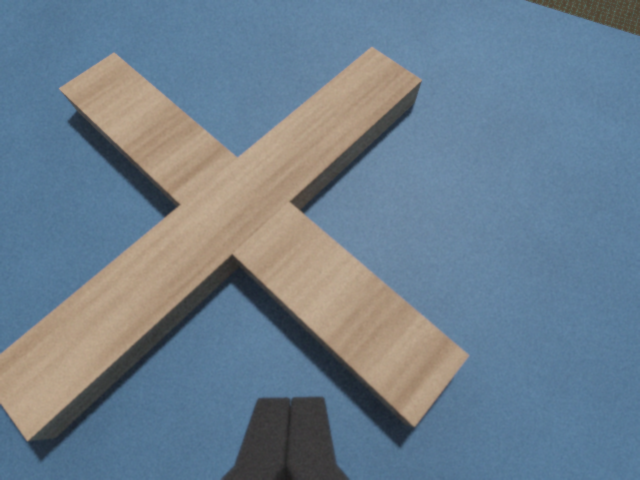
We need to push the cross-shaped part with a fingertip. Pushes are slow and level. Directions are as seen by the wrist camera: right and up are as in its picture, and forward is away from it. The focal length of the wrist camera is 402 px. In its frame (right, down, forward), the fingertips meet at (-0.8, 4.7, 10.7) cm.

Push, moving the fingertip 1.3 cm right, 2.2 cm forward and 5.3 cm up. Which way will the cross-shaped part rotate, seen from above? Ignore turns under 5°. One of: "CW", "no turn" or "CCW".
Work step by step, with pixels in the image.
The push goes from (291, 417) to (338, 221).
In the image, it goes mostly up.
The center of mass is at (238, 211).
The push's line passes right of the center of mass.
Pushing up, right of the center of mass, turns it counterclockwise.
Answer: CCW
